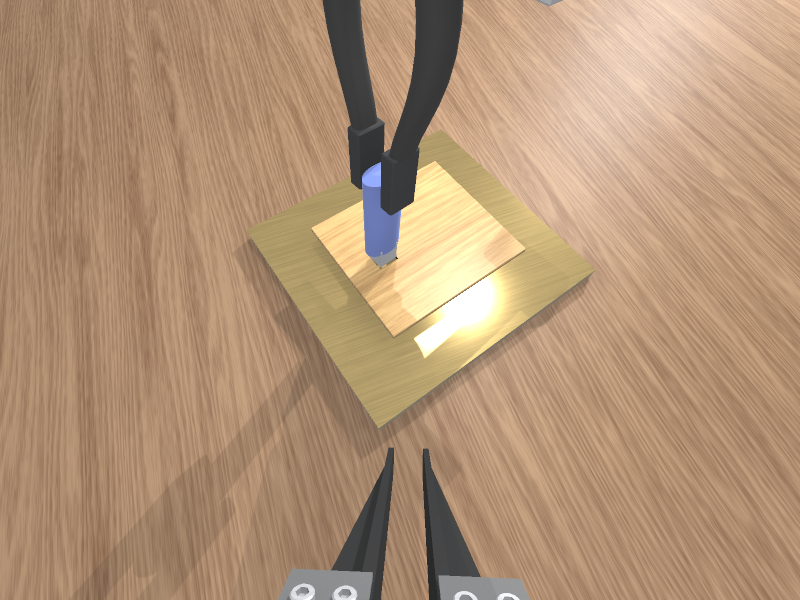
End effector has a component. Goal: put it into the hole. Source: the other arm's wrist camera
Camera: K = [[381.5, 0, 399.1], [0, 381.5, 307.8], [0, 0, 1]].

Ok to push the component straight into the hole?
No. Swing the component's rear end 4 degrees to the left and 5 degrees toward the viewer, pivoting on its leading end. Twist it 6 degrees clockwise, as seen from its rear end. Move the component 0.8 mm to the right and 1.6 mm away from the viewer. Then guide it straight in.

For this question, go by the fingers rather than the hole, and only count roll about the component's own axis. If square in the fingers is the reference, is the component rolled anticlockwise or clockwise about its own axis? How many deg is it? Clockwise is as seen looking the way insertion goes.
0 degrees

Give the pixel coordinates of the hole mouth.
(382, 256)

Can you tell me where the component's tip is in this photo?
(381, 257)

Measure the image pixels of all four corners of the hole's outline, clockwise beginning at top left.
(367, 254), (385, 243), (398, 258), (380, 269)

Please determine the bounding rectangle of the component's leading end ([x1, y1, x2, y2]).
[369, 248, 393, 267]

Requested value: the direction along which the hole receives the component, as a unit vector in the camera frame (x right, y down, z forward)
[0.00, 0.44, 0.90]

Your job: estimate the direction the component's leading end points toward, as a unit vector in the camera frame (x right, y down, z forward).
[-0.06, 0.52, 0.86]

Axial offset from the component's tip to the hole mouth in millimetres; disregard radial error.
0.8 mm

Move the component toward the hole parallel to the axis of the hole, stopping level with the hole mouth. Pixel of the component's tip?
(381, 258)
